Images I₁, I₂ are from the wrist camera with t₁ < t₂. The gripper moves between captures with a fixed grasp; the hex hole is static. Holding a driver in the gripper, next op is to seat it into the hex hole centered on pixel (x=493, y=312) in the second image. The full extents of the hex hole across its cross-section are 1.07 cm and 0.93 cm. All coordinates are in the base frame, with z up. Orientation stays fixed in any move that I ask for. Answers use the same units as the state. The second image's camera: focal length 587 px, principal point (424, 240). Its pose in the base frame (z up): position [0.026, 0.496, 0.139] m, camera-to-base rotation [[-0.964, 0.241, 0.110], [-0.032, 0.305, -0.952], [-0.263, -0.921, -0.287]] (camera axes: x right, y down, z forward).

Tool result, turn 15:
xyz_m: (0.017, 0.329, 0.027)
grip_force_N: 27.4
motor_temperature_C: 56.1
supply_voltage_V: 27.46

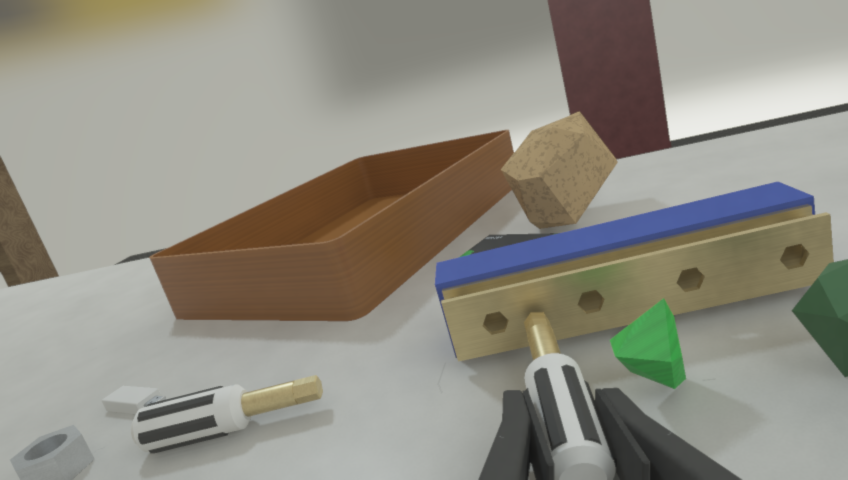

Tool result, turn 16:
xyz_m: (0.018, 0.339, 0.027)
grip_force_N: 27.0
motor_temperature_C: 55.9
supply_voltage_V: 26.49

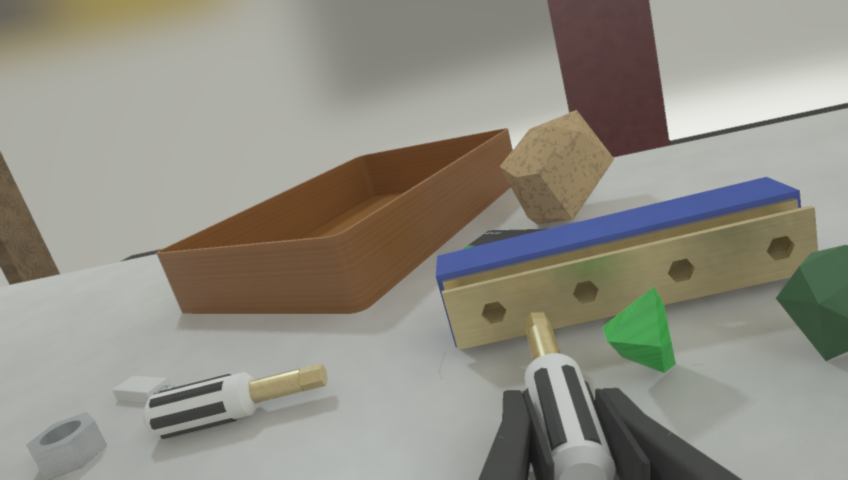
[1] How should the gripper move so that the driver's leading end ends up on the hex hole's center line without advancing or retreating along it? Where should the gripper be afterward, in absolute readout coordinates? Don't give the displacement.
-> (0.034, 0.339, 0.028)
